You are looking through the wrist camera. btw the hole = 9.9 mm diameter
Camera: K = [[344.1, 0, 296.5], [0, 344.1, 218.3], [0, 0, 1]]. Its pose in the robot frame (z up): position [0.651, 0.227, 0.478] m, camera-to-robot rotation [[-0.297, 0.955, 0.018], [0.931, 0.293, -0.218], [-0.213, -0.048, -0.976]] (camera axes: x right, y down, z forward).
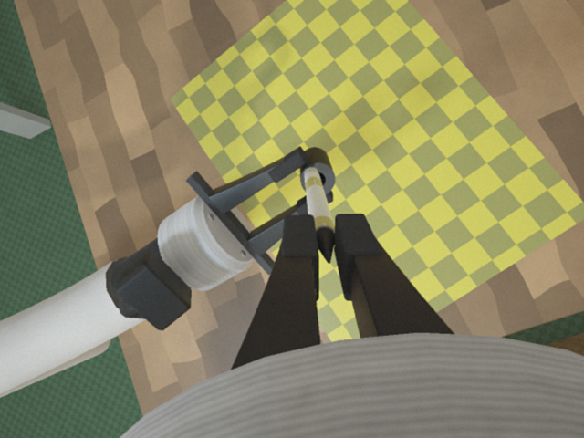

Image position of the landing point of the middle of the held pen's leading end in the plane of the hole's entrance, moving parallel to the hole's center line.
[310, 168]
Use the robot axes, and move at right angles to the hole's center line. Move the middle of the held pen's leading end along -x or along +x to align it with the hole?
+x
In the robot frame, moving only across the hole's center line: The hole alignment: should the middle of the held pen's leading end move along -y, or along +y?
+y
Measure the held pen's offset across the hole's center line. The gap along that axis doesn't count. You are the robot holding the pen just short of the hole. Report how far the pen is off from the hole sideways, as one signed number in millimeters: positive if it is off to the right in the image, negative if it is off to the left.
-3 mm
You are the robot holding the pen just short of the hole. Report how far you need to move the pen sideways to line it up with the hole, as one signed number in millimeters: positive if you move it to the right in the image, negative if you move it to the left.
+3 mm
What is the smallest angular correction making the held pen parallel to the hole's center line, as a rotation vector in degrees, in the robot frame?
[-2, 4, -1]
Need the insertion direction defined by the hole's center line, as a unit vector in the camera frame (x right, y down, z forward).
[-0.01, -0.42, 0.91]
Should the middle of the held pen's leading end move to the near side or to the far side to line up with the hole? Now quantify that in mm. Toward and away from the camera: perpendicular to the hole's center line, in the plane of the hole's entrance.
8 mm to the far side
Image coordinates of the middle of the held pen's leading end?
[311, 174]
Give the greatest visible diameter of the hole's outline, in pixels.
16
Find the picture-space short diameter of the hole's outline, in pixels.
15
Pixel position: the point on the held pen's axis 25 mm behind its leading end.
[313, 184]
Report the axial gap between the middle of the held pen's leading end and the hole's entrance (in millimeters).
12
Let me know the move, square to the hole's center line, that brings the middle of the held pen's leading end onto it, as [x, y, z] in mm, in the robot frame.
[5.2, 5.7, -4.4]
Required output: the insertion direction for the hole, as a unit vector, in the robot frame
[-0.38, -0.33, -0.87]
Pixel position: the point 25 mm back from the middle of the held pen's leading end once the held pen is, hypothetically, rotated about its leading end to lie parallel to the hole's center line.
[313, 188]
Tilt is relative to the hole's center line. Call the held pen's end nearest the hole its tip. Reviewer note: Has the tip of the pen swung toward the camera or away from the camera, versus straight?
The tip has swung 4.8° away from the camera.
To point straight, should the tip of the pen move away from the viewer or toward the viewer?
toward
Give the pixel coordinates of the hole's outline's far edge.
[319, 187]
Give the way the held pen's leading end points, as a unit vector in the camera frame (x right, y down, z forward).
[0.00, -0.34, 0.94]
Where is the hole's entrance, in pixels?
[317, 180]
